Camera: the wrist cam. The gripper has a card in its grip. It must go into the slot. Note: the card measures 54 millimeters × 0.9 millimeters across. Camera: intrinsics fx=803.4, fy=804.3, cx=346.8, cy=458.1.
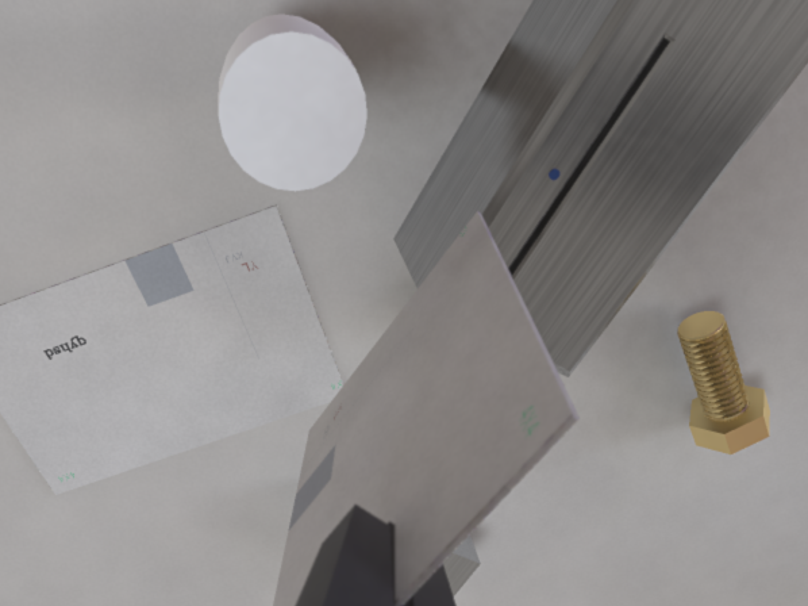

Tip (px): (389, 329)
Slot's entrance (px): (571, 184)
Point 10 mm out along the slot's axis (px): (590, 200)
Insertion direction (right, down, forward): [-0.11, -0.55, 0.83]
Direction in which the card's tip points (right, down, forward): [0.05, -0.47, 0.88]
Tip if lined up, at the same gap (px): (581, 193)
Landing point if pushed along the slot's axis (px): (384, 317)
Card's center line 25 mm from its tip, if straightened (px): (411, 392)
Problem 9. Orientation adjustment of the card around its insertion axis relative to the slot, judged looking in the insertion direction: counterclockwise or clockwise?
counterclockwise
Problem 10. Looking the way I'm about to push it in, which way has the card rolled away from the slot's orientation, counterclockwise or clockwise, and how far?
Clockwise, 6°.
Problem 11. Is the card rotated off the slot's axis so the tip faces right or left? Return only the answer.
Right
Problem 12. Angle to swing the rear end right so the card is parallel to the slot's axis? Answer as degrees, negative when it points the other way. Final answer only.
+9
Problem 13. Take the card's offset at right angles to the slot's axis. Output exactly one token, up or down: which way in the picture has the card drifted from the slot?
down
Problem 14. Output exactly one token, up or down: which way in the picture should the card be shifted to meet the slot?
up
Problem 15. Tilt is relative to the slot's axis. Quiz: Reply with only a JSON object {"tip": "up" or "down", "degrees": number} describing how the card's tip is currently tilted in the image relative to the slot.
{"tip": "down", "degrees": 6}
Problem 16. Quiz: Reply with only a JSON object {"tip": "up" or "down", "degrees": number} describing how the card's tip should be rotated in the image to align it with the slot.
{"tip": "up", "degrees": 6}
